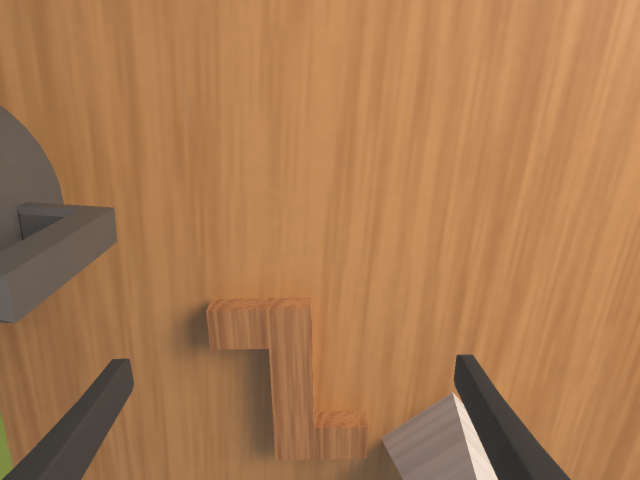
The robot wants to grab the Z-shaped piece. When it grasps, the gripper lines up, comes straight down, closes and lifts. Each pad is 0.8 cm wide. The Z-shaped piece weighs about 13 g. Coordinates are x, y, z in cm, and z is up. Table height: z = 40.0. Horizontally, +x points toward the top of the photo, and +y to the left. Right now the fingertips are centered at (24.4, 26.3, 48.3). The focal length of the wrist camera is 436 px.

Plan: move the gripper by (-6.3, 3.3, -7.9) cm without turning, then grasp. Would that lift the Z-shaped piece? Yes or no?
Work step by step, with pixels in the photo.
Open fingertips: (147, 381) and (305, 379)
Their height above the table: 0.5 cm
Way in: a finger hits the Z-shaped piece at (305, 393).
Answer: No

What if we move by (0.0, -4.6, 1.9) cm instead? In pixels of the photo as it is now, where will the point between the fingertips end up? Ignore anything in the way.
(566, 437)

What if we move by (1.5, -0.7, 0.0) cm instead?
(330, 307)

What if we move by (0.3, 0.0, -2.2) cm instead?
(297, 305)

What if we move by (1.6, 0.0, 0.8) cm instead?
(290, 323)

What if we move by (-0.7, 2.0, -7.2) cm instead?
(247, 265)

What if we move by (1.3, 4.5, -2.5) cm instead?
(115, 266)

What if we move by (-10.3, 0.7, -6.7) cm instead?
(290, 474)
